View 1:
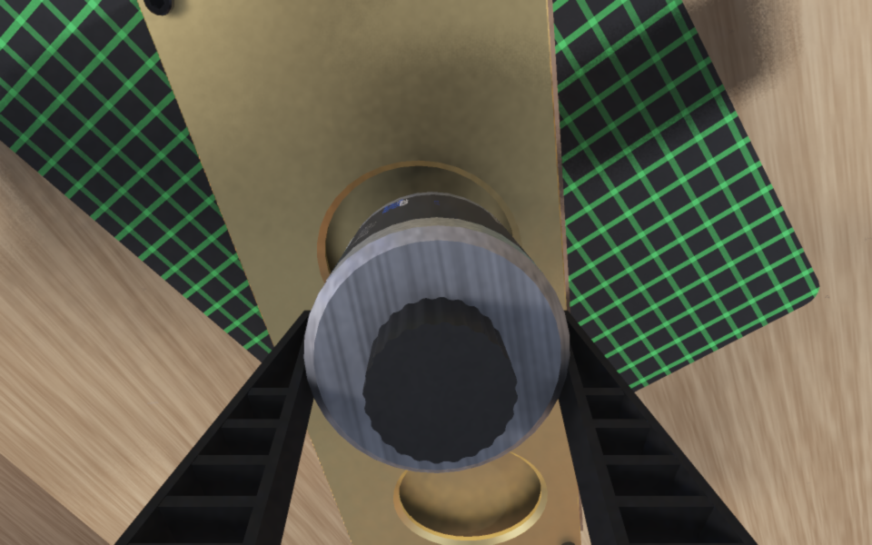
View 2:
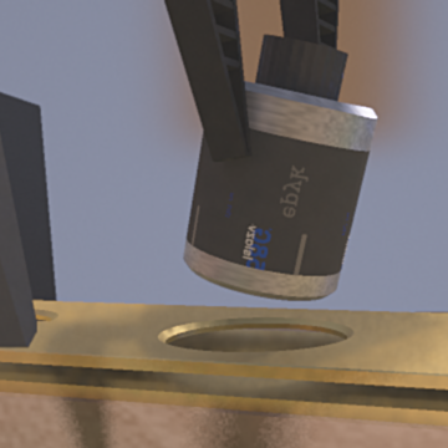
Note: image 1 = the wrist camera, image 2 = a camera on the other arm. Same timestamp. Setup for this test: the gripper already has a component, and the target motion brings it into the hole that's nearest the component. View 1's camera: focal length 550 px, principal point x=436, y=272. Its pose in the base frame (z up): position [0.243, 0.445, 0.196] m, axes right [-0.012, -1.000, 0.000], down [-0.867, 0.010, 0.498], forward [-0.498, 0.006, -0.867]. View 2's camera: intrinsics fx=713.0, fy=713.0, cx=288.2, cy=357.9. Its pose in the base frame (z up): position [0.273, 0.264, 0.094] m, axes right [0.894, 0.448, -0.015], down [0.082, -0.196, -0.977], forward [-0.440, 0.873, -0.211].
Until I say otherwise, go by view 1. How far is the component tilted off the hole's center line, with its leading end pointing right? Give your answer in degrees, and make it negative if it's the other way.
-1
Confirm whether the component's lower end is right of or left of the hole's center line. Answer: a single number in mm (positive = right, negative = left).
3.5
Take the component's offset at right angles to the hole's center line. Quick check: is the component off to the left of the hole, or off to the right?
It's off to the right.
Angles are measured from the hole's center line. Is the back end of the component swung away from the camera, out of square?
No
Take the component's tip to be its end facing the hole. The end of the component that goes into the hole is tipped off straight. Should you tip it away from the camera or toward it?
toward
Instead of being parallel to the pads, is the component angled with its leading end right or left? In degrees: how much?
2° left
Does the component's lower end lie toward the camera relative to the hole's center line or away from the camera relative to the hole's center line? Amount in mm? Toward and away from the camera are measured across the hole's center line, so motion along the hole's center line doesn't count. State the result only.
3.7 mm toward
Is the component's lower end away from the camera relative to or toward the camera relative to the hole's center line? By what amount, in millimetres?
3.7 mm toward
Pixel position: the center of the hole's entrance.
x=419, y=259
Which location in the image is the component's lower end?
x=432, y=279
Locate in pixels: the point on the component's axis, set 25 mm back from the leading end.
x=434, y=310
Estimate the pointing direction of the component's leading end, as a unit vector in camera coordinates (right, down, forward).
[-0.03, -0.25, 0.97]
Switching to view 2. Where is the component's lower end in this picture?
x=259, y=277
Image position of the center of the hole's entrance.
x=256, y=332
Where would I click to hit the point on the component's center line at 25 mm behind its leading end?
x=276, y=192
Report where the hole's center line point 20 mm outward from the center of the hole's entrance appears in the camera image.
x=254, y=266
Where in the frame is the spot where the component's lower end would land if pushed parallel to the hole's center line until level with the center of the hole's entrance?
x=260, y=335
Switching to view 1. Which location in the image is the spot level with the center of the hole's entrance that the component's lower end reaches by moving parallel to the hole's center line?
x=432, y=248
